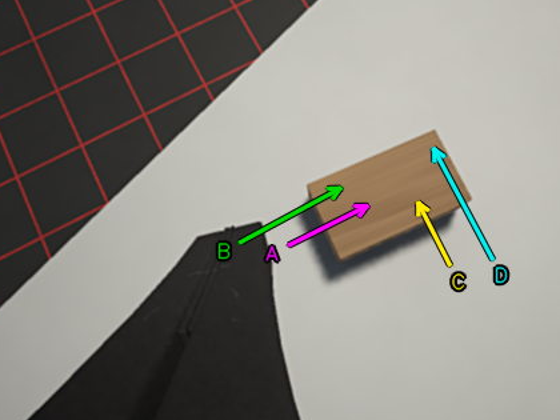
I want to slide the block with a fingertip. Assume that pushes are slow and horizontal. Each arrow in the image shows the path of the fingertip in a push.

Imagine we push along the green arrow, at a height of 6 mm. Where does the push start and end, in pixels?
From (240, 242) to (340, 188)

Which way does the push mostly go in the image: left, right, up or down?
right

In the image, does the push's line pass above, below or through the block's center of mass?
Above it

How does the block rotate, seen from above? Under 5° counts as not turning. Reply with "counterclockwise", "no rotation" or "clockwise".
clockwise
